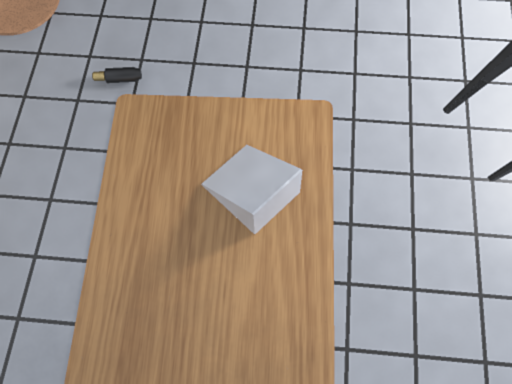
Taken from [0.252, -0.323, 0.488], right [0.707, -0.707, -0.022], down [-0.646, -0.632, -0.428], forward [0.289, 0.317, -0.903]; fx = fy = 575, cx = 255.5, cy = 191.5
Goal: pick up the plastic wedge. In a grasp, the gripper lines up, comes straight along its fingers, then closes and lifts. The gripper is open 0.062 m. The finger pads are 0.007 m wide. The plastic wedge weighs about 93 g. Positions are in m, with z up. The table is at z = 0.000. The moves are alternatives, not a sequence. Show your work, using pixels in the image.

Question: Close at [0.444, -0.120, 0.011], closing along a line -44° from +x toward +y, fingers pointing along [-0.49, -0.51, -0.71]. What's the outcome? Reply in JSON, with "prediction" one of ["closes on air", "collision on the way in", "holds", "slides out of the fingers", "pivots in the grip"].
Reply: Open fingertips: [226, 142] and [290, 140]
Their height above the table: 0.011 m
Way in: clear.
Between the pads: nothing. They close 0.005 m short of it.
Answer: {"prediction": "closes on air"}

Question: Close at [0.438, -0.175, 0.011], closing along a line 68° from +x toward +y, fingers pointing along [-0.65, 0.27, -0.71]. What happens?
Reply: Open fingertips: [282, 154] and [309, 209]
Their height above the table: 0.011 m
Way in: clear.
The fingers overlap it by 0.006 m from their tips.
They only catch its edge, so the first finger pushes it aside.
Answer: A finger catches its edge, and pushes it aside.
